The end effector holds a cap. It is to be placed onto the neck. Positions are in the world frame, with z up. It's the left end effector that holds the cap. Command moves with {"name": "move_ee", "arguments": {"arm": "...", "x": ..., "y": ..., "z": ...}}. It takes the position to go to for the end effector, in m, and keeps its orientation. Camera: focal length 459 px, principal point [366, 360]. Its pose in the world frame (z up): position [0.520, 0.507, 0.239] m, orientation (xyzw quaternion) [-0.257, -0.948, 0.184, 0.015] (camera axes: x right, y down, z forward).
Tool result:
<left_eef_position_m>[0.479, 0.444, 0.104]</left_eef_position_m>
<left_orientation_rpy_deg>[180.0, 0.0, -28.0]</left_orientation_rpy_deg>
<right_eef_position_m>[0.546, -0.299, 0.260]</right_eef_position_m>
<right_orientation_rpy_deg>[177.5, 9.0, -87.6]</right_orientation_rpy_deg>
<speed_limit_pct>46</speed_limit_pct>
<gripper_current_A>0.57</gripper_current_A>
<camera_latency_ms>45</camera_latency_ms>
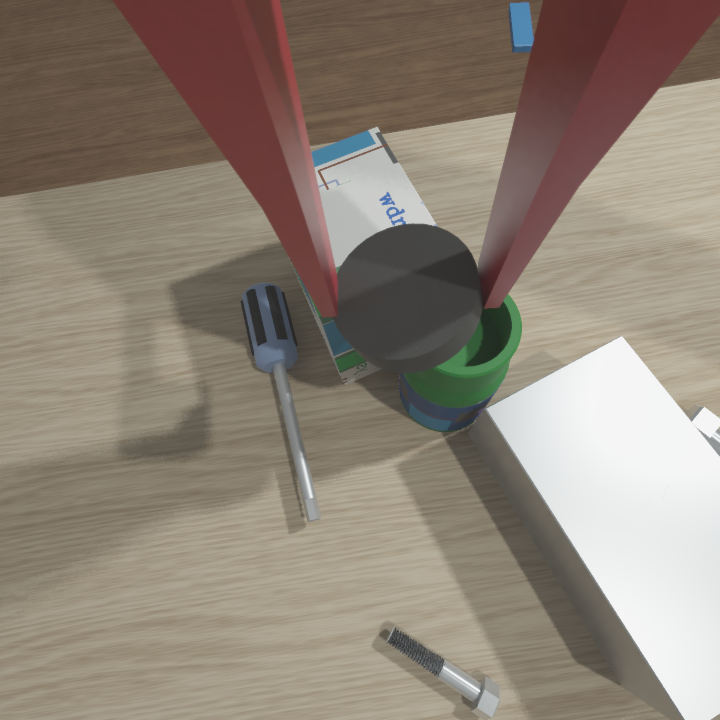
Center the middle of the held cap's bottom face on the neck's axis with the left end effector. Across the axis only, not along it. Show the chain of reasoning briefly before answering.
Now at [0.479, 0.444, 0.104]
Move by [-0.017, 0.010, 0.000]
x: 0.479 - 0.017 = 0.462
y: 0.444 + 0.010 = 0.454
z: 0.104 + 0.000 = 0.104
Answer: {"name": "move_ee", "arguments": {"arm": "left", "x": 0.462, "y": 0.454, "z": 0.104}}
